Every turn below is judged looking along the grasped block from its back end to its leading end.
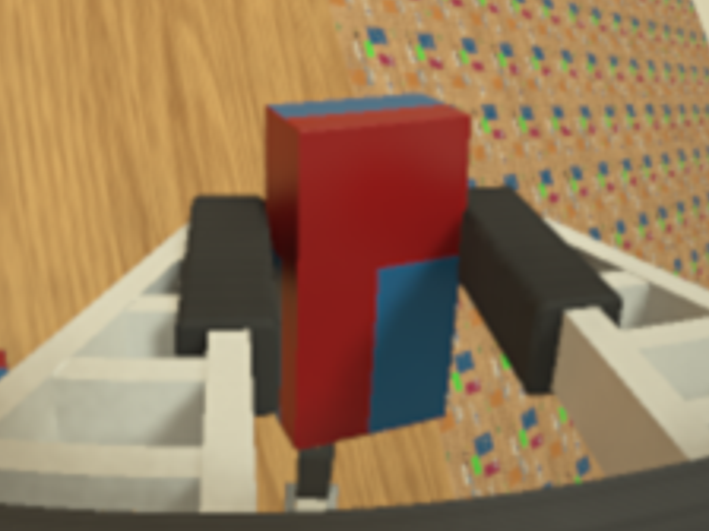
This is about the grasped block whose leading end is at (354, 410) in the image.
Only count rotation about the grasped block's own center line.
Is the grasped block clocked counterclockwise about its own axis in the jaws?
Yes

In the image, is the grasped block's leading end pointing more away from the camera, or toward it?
Away

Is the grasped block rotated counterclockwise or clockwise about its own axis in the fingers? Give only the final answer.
Counterclockwise
